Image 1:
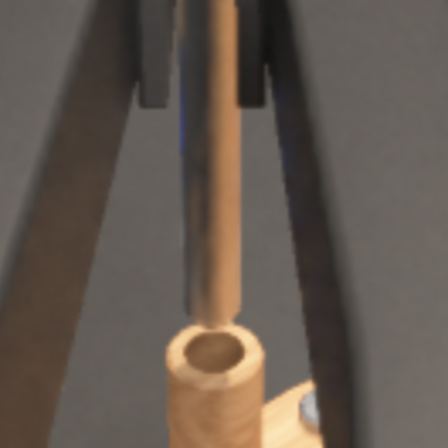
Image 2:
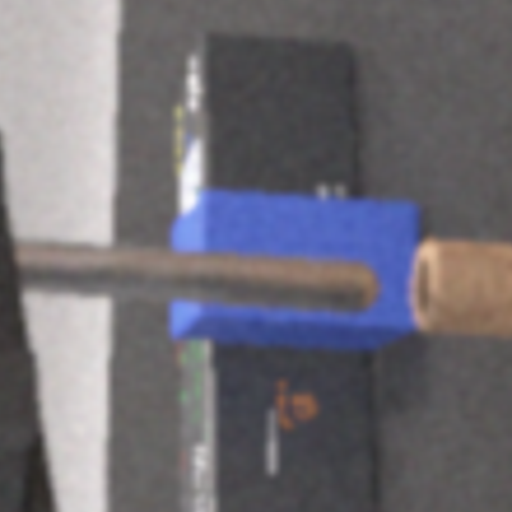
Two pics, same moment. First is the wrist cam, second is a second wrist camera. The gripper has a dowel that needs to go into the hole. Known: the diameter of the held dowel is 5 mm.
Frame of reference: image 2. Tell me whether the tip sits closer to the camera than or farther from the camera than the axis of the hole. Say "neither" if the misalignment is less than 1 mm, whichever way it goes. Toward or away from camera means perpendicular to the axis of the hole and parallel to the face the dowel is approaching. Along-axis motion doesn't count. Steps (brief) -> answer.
Image 2: tip at [379, 288], hole at [423, 285]
Image 1: tip at [212, 321], hole at [214, 351]
Let g be the gap along the axis, d the offset away from image 2's camera, and s the offset downward in image 2
s ≈ 0.5 mm
In image 2 it looks 4.0 mm out along the axis: 0.96 g + 0.26 d = 4.0
In image 1 it looks -0.1 mm across the axis (right is positive): -0.49 d - 0.87 s = -0.1
Solving: g = 4.4 mm, d = -0.7 mm
So: neither
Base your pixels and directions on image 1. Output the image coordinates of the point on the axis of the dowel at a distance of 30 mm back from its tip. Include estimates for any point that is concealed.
[209, 39]
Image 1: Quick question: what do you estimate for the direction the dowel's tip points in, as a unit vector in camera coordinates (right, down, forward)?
[-0.01, 0.88, 0.47]
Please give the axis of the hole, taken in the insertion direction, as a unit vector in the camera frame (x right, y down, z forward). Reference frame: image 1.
[0.00, 0.88, 0.47]
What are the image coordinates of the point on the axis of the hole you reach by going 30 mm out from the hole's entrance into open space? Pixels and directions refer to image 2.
[104, 266]
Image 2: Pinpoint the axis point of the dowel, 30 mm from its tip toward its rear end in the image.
[58, 268]
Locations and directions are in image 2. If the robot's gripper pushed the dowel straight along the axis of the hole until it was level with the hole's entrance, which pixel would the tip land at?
[425, 291]
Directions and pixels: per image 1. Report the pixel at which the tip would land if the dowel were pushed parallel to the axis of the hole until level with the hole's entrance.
[213, 358]
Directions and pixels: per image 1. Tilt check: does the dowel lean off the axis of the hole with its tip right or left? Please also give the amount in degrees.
0°
